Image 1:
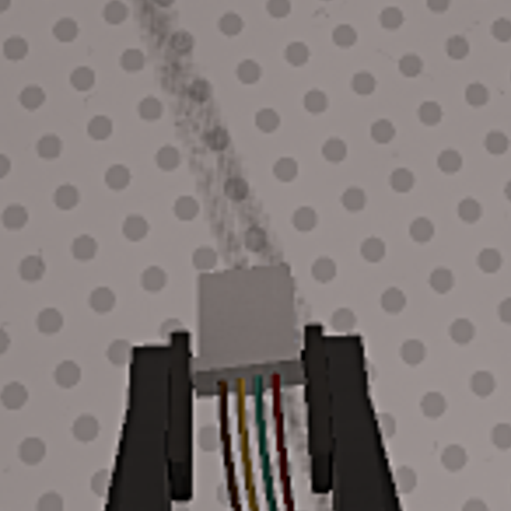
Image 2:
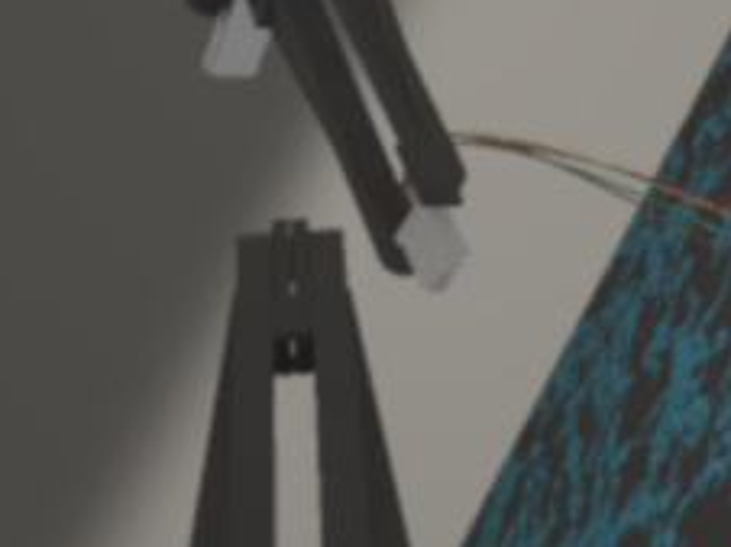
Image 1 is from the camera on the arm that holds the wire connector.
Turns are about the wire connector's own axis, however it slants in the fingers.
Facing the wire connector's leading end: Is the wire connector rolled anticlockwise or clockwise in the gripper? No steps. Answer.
Clockwise
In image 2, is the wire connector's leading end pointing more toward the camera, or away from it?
Toward
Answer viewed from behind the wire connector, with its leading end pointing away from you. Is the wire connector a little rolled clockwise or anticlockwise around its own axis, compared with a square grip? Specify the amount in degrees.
7° anticlockwise
